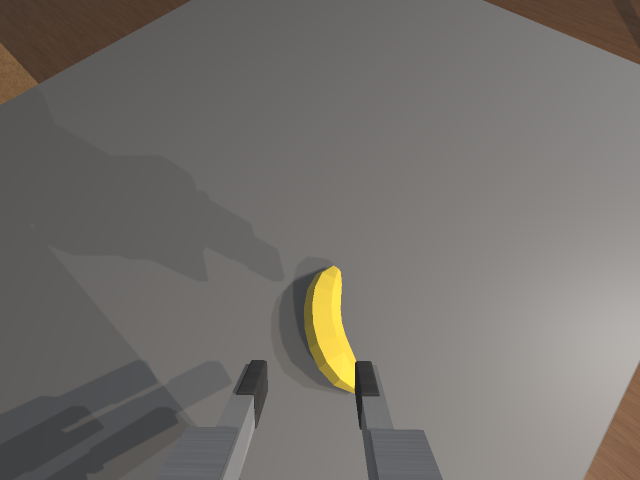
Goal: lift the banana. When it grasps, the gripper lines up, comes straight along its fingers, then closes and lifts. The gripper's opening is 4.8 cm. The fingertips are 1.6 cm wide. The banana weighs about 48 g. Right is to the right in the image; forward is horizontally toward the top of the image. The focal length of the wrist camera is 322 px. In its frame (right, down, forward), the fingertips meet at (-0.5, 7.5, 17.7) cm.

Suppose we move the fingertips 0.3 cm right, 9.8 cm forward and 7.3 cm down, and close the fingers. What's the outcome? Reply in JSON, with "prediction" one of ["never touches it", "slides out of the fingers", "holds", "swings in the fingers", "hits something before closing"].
{"prediction": "slides out of the fingers"}

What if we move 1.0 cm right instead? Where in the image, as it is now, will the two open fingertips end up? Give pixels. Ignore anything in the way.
(285, 376) and (372, 376)

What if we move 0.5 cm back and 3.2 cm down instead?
(275, 388) and (351, 388)
